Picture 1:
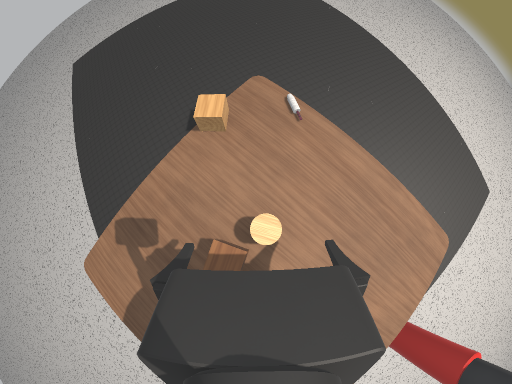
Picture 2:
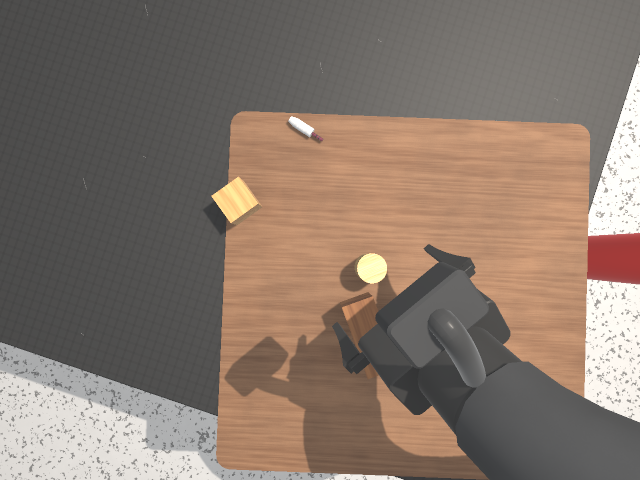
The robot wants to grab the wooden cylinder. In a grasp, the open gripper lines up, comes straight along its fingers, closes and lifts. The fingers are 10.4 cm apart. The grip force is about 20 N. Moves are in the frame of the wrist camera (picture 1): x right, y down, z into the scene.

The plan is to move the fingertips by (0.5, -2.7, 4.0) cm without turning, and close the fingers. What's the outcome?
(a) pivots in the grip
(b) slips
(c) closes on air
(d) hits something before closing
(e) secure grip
c

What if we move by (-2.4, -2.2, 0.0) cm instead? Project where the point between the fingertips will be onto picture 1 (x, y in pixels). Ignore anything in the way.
(228, 217)

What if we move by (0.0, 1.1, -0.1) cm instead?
(259, 259)

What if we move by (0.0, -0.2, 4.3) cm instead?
(258, 231)

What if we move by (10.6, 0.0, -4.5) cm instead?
(413, 251)
